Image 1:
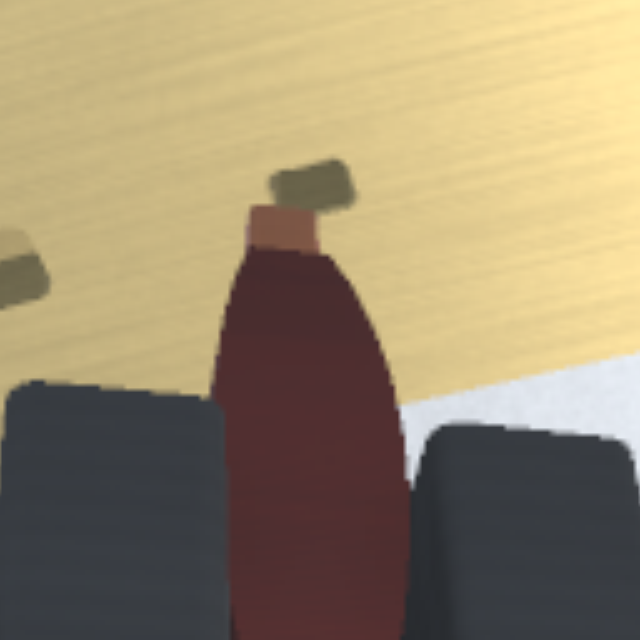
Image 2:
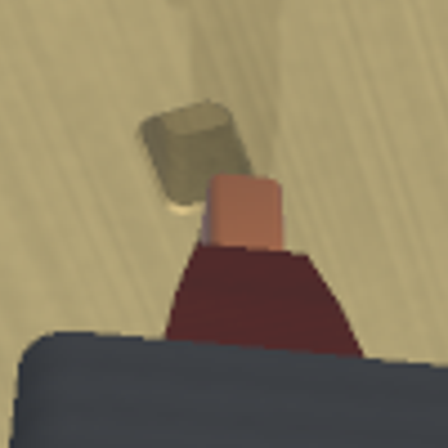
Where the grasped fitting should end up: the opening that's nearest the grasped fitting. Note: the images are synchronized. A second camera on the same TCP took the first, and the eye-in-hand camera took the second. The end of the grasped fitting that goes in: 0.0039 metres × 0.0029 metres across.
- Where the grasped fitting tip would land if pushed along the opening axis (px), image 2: x=238, y=195
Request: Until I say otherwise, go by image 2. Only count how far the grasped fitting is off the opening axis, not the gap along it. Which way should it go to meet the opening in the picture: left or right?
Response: Left
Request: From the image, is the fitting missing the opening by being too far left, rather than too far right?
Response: No
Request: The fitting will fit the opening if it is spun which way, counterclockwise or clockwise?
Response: counterclockwise
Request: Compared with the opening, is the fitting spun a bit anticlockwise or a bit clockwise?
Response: clockwise
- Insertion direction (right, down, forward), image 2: [-0.03, -0.74, 0.67]
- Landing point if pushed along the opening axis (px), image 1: x=279, y=213
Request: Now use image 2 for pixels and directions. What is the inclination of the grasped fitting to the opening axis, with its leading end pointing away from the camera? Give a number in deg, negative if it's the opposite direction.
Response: 0.0
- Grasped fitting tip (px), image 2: x=239, y=214
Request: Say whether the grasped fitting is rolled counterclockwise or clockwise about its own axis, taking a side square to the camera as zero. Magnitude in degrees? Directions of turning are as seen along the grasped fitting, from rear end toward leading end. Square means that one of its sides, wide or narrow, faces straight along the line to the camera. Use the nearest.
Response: Clockwise, 10.2 degrees
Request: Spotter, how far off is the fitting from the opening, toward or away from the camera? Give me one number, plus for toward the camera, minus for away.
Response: -1.8 mm
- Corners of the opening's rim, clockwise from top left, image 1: x=265, y=177, x=341, y=158, x=356, y=204, x=282, y=222
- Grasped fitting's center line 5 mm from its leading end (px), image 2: x=242, y=297
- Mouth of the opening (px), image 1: x=311, y=190
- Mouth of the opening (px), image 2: x=195, y=159
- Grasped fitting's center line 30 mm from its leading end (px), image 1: x=302, y=623
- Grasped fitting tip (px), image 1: x=280, y=225
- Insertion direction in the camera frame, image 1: [-0.03, -0.74, 0.67]
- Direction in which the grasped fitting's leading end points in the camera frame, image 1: [-0.03, -0.74, 0.67]
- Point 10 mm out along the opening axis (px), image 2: x=200, y=328
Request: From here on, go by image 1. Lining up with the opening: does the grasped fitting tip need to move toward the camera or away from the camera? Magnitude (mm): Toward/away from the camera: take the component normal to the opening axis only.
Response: Toward, 1.5 mm
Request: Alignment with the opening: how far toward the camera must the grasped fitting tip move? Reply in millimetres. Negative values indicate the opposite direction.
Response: 1.5
